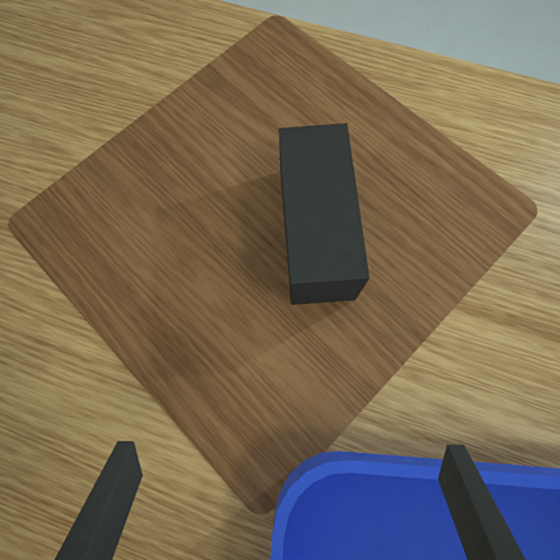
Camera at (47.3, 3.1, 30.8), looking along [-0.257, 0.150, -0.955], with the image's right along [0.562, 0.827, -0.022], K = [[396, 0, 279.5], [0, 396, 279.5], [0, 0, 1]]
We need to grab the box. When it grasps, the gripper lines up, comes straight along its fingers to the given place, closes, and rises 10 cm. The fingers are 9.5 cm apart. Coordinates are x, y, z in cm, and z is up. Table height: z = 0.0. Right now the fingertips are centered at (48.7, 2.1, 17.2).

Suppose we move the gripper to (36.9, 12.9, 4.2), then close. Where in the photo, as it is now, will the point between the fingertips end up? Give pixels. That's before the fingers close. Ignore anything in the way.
(318, 205)

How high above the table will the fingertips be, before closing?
4.2 cm

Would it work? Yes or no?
Yes
